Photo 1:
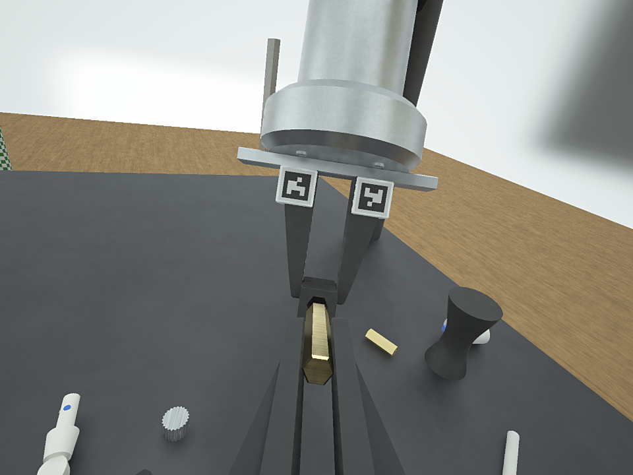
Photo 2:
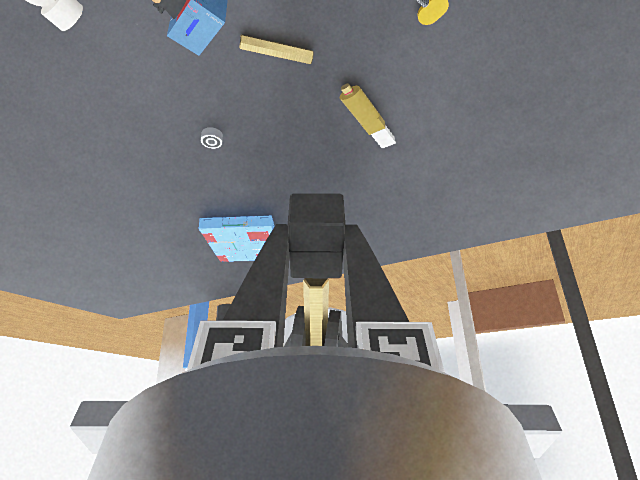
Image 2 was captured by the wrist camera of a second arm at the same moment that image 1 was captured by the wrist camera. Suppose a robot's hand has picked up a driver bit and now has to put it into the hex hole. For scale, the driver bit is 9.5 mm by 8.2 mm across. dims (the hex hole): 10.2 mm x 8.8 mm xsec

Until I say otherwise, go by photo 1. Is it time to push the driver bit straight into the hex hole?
Yes. It's lined up and straight, so push it straight in.
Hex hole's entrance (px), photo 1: (317, 306)
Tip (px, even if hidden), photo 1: (317, 312)
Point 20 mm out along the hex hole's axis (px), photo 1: (317, 321)
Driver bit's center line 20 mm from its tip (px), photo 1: (317, 330)
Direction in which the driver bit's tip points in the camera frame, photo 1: [0.00, -0.09, 1.00]
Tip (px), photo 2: (316, 279)
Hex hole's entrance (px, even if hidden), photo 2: (316, 262)
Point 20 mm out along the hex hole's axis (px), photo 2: (316, 298)
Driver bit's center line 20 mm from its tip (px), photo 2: (316, 312)
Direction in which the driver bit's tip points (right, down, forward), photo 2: [0.00, -0.73, -0.68]
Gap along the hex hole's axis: 8.7 mm
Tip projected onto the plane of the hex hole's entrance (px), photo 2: (316, 262)
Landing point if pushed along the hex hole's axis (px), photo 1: (317, 306)
